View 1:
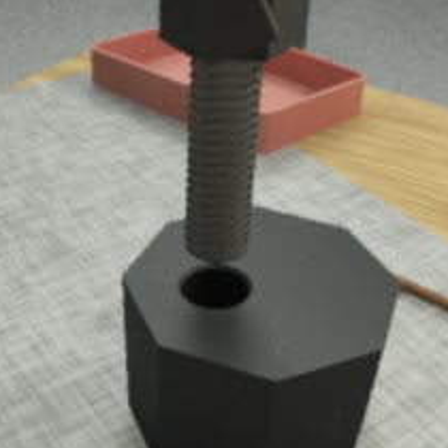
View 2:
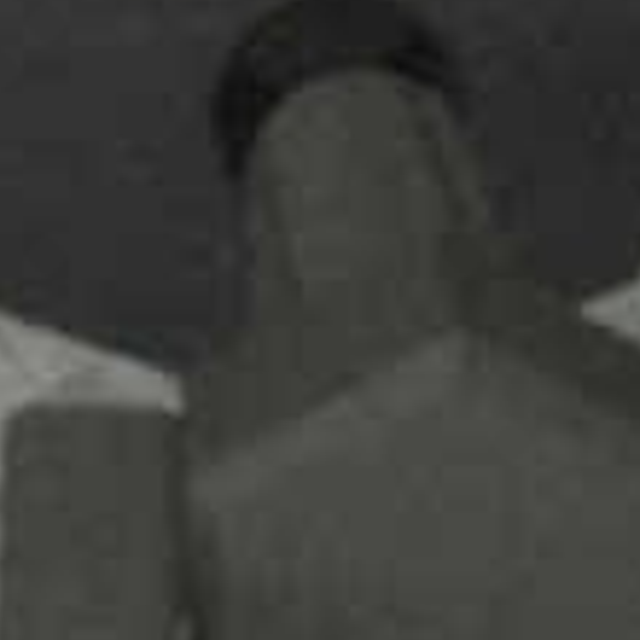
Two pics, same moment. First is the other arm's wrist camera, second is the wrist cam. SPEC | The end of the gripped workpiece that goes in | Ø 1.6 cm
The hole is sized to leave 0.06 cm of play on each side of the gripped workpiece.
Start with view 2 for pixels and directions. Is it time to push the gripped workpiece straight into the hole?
Yes. It's lined up and straight, so push it straight in.
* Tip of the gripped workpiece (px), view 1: (216, 245)
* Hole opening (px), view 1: (215, 285)
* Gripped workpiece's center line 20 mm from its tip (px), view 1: (220, 173)
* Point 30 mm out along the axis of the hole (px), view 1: (221, 182)
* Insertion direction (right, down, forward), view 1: [-0.04, 0.80, 0.60]
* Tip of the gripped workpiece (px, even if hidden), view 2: (357, 176)
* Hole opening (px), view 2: (339, 118)
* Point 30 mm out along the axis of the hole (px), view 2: (367, 260)
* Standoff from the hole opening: 0.013 m
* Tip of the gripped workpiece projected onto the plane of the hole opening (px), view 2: (346, 122)
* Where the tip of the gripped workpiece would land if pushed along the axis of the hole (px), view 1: (214, 286)

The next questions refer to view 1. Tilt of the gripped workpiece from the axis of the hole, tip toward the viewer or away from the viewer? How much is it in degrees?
0 degrees
